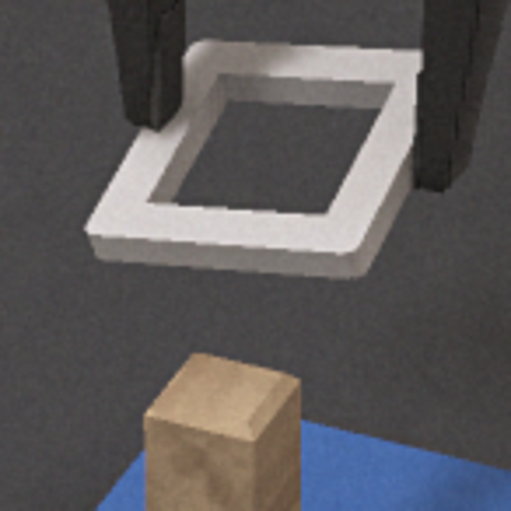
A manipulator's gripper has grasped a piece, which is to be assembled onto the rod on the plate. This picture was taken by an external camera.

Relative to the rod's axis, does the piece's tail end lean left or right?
left

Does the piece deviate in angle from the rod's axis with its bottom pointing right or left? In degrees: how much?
15° right

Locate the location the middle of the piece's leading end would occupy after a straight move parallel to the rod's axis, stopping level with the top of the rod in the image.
(279, 313)

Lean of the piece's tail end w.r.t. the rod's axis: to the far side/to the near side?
near side

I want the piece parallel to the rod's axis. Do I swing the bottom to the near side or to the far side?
near side

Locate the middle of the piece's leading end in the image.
(280, 170)

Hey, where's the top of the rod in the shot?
(222, 386)

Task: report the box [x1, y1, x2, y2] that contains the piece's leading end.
[91, 66, 467, 281]

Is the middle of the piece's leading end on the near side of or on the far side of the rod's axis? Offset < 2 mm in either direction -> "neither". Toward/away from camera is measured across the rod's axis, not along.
far side

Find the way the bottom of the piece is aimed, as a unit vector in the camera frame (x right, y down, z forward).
[0.27, 0.77, 0.58]

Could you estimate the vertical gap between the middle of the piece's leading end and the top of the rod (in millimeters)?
23

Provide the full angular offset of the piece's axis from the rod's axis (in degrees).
17
